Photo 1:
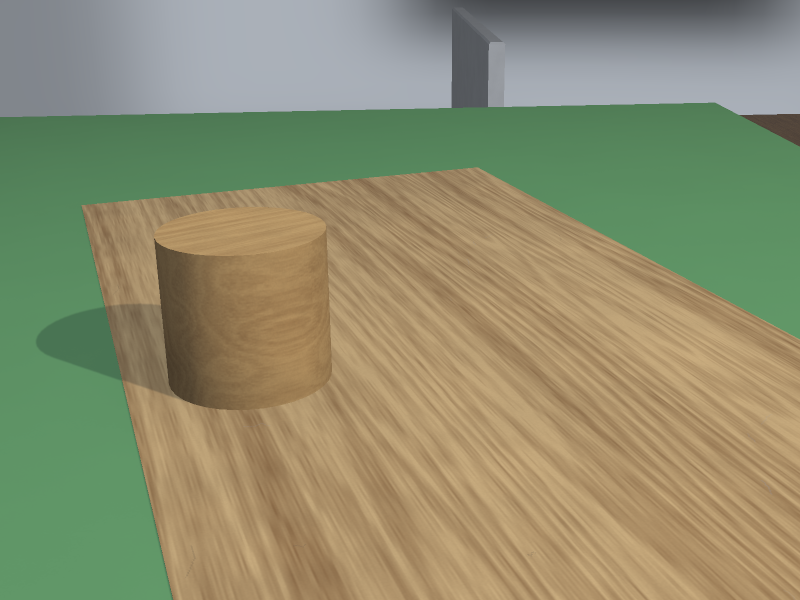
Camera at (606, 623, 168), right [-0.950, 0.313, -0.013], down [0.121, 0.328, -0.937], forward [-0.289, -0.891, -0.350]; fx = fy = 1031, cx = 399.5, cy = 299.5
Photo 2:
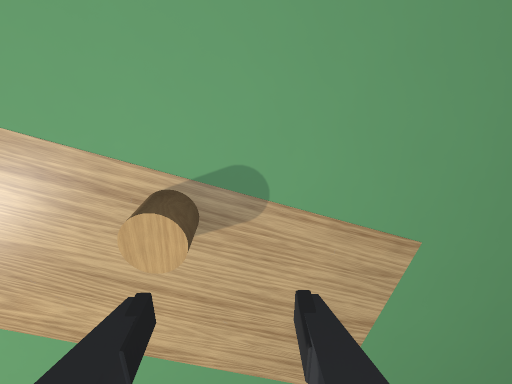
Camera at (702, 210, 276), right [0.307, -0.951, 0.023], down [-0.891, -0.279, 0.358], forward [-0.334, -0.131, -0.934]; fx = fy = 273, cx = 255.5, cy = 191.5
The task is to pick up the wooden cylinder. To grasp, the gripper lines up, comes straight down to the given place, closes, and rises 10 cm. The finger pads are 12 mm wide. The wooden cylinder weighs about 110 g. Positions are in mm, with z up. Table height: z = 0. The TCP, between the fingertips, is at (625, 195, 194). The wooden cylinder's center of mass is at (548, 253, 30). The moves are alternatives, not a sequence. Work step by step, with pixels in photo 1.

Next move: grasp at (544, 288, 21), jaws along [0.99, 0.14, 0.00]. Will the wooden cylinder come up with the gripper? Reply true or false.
Open fingertips: (203, 372) and (343, 344)
Their height above the table: 21 mm
Way in: clear.
The fingers overlap it by 38 mm from their tips.
They meet a corner or a slope.
That's too steep for friction to hold.
Answer: false

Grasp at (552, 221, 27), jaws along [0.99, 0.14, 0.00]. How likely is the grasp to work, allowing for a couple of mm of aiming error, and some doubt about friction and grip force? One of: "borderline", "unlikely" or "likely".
Open fingertips: (157, 296) and (282, 275)
Their height above the table: 27 mm
Way in: clear.
The fingers overlap it by 33 mm from their tips.
They meet a corner or a slope.
That's too steep for friction to hold.
Answer: unlikely
